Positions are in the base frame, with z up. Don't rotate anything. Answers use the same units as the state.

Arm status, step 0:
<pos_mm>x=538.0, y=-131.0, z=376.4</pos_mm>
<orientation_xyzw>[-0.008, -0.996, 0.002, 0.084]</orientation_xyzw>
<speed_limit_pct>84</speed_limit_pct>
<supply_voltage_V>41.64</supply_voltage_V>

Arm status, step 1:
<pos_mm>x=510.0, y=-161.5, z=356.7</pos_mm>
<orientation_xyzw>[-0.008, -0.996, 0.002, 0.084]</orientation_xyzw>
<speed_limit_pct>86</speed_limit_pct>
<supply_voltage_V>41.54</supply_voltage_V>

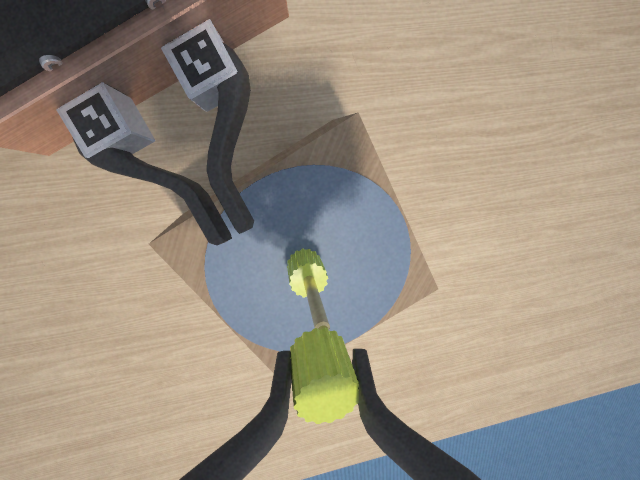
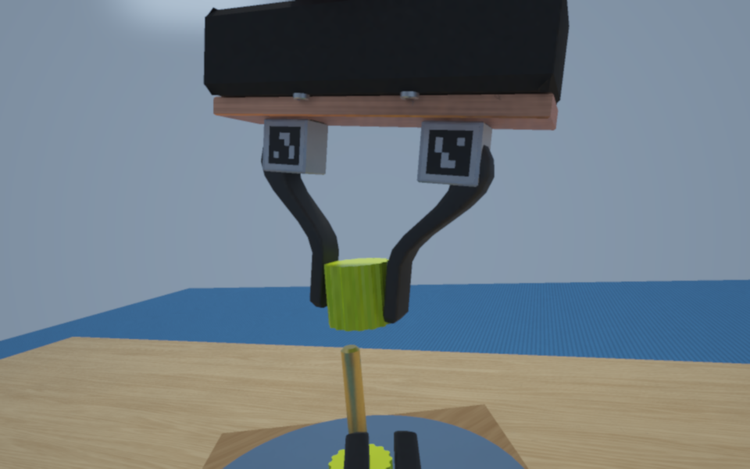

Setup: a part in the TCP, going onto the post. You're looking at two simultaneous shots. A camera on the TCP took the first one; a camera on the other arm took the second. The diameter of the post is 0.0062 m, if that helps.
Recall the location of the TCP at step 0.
x=538.0, y=-131.0, z=376.4
